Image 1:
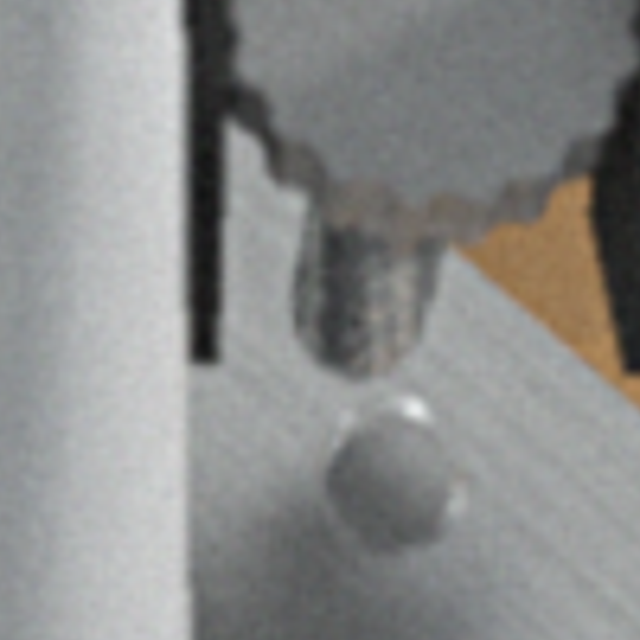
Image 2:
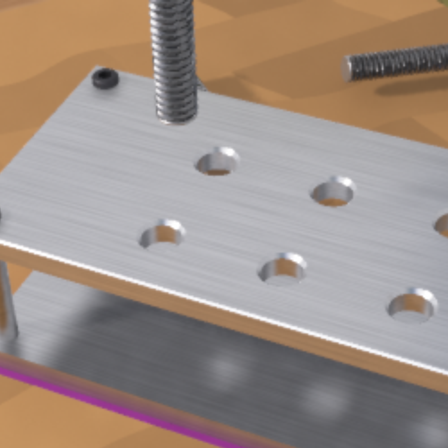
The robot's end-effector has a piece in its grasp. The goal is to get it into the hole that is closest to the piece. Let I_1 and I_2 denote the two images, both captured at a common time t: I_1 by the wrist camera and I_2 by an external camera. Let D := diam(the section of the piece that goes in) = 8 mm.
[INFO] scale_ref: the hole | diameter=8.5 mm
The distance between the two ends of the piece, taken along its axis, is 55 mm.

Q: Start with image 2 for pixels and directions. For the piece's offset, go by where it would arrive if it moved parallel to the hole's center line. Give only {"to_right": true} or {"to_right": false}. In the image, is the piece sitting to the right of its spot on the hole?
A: {"to_right": true}
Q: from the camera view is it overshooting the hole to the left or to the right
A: to the right
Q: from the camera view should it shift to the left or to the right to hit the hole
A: to the left
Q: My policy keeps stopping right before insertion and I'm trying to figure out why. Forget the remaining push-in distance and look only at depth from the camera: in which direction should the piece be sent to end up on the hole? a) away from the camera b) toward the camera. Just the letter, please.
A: a
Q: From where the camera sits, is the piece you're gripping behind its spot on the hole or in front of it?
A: In front
